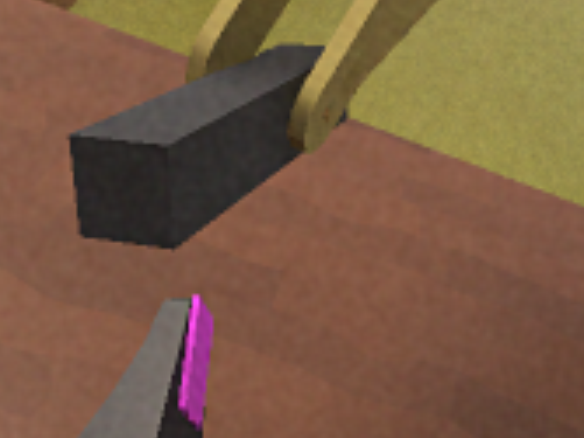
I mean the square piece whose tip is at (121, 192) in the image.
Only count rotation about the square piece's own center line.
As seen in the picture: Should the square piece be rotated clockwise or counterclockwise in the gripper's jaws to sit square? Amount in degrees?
Clockwise, 20 degrees

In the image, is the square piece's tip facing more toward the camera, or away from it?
Toward

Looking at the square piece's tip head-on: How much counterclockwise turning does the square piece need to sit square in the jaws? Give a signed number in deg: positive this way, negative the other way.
-20
